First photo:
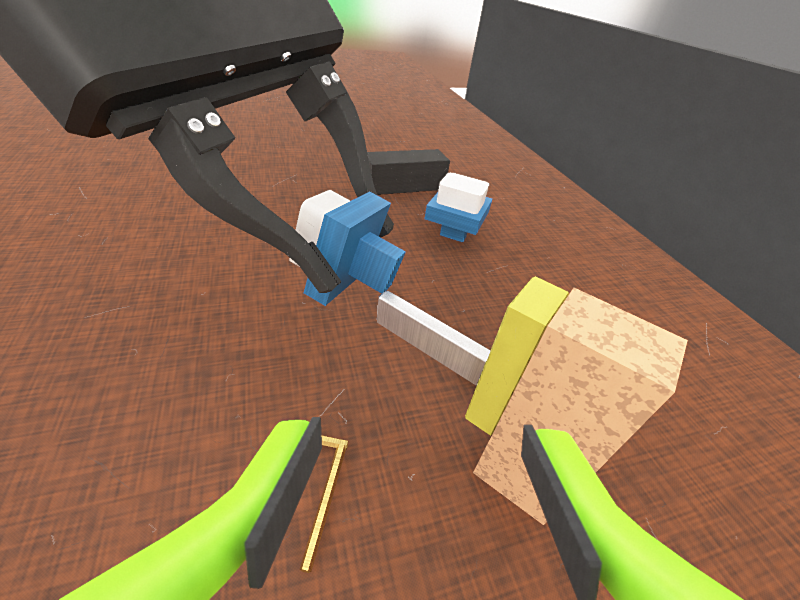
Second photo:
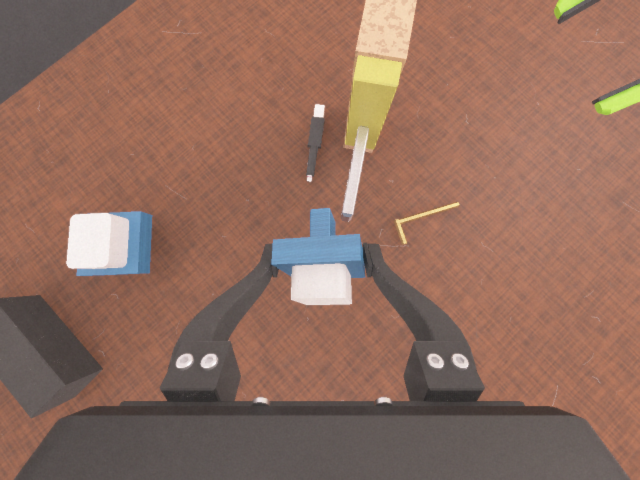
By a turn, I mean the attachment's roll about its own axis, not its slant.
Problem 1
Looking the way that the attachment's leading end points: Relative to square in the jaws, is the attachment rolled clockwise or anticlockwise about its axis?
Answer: Anticlockwise
